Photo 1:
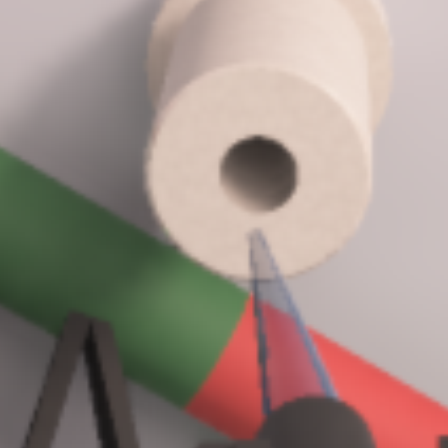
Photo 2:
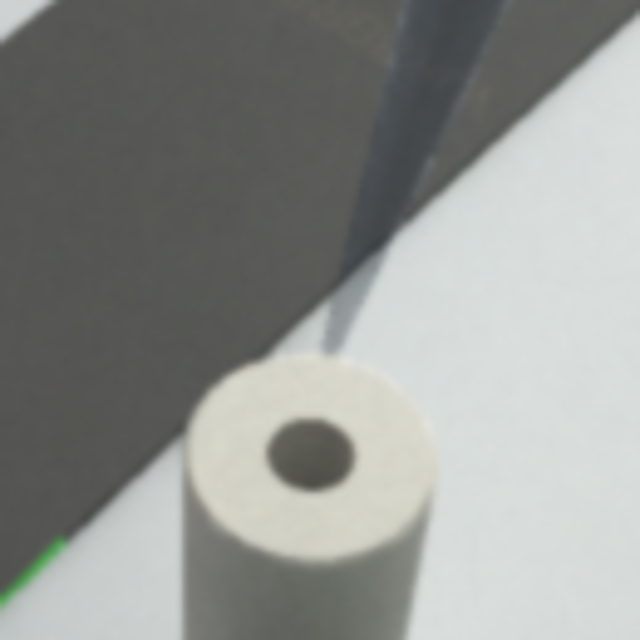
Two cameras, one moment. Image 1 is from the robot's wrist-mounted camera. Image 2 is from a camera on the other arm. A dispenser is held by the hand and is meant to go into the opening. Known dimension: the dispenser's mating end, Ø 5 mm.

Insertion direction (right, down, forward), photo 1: [-0.02, -0.29, 0.96]
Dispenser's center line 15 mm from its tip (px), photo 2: (387, 190)
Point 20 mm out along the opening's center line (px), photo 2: (329, 253)
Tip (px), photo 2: (330, 350)
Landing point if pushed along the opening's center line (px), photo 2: (318, 467)

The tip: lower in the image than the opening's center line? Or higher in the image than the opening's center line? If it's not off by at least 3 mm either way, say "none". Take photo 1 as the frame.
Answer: none

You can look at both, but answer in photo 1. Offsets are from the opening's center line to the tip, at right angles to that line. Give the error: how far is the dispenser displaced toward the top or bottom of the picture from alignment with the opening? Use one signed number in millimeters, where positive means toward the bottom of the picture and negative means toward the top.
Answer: +1 mm
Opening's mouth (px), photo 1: (258, 174)

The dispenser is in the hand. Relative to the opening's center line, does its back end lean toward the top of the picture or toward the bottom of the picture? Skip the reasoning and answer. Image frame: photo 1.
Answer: Down

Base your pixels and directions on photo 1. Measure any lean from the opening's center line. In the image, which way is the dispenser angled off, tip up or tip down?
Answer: Tip up
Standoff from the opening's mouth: 12 mm
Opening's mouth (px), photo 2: (311, 454)

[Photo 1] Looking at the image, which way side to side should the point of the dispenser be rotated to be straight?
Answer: Right

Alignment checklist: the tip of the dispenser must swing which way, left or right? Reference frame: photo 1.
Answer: right
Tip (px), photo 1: (255, 235)
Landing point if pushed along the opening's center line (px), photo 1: (259, 189)

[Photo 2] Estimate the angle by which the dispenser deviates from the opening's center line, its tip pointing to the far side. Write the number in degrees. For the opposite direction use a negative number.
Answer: 1
